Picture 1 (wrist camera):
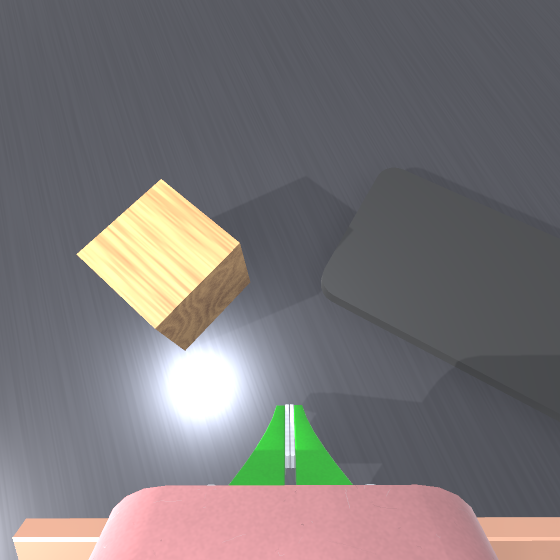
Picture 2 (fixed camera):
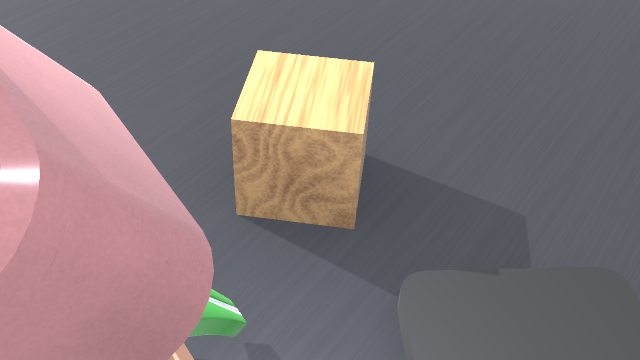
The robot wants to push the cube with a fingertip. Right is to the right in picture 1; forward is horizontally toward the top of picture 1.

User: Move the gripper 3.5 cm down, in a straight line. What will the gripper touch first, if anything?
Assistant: The table

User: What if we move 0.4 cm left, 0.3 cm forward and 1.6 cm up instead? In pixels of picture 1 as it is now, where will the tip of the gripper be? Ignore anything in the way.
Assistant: (276, 400)

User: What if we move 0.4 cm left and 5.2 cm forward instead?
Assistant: (279, 277)

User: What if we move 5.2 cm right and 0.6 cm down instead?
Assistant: (428, 410)
